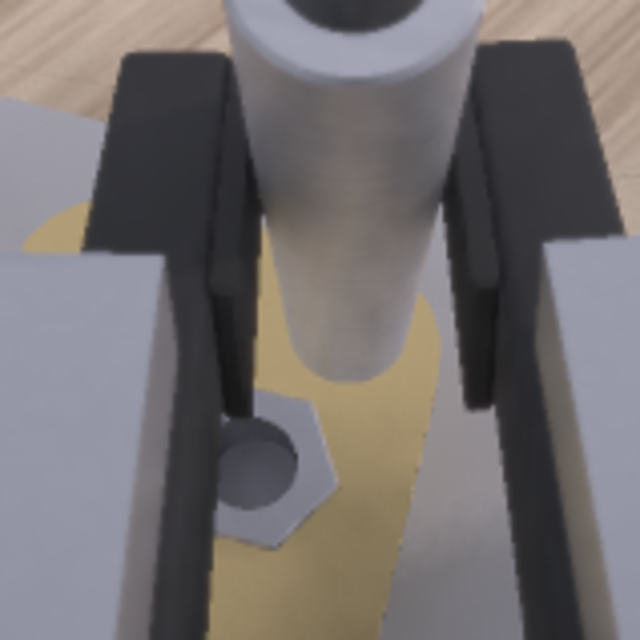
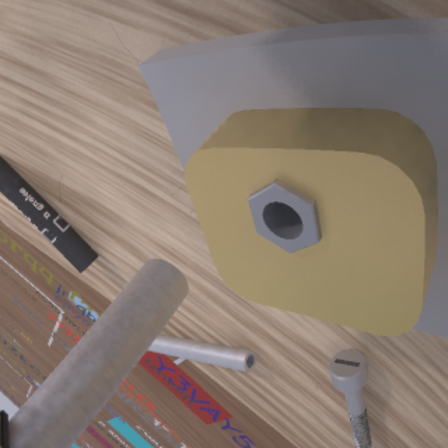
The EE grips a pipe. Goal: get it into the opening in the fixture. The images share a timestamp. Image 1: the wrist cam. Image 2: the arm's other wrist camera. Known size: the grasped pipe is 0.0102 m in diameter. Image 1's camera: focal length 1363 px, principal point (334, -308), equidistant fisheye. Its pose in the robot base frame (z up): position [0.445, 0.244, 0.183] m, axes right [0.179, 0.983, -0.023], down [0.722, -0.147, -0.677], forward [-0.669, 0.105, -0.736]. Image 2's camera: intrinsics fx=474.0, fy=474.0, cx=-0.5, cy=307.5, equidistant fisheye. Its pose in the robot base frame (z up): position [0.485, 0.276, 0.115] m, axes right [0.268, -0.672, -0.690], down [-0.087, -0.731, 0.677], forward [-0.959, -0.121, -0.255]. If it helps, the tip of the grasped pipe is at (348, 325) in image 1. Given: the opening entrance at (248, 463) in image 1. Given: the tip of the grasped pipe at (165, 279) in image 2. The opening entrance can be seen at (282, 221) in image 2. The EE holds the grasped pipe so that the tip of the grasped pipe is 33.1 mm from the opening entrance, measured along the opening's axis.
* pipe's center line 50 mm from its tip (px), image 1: (351, 144)
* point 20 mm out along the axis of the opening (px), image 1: (231, 425)
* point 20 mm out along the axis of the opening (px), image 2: (244, 278)
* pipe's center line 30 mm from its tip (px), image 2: (70, 397)
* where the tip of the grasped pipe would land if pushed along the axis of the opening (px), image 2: (241, 184)
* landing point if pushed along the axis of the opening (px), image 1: (352, 409)
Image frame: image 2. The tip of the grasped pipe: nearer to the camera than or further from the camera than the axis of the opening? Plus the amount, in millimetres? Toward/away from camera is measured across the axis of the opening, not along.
nearer, 1.4 mm
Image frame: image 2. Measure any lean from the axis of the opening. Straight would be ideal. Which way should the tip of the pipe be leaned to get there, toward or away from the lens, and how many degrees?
Toward the lens, 5°
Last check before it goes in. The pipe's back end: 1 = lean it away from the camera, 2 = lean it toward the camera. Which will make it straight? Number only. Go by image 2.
1
